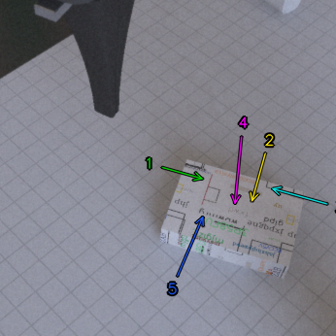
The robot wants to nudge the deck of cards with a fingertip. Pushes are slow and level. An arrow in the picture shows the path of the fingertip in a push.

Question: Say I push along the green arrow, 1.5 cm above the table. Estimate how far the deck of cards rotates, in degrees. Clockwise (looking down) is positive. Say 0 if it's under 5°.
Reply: 11
